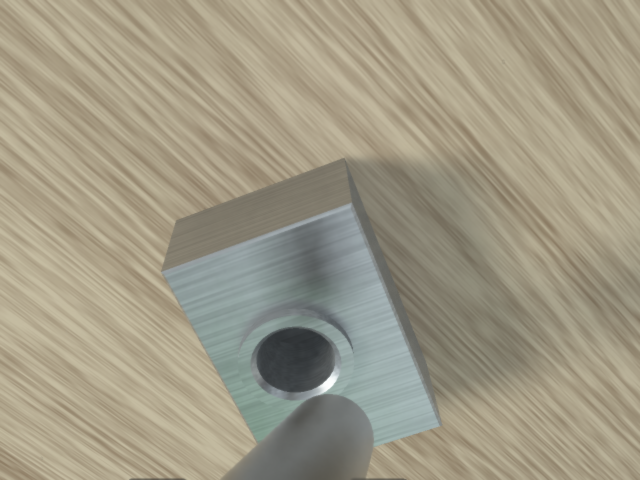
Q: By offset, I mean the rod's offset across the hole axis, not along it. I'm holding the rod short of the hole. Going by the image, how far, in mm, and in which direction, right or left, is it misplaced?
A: 6.9 mm, right

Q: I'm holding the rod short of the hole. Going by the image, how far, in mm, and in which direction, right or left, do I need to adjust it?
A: 6.9 mm, left

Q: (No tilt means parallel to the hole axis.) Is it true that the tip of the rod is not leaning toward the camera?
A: Yes

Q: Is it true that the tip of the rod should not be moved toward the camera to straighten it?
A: No

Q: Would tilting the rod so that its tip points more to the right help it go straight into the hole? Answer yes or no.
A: no

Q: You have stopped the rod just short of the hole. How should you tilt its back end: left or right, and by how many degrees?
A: Right, 7°

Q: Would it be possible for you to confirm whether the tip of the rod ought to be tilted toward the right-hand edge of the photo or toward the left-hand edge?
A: It ought to be tilted toward the left-hand edge.
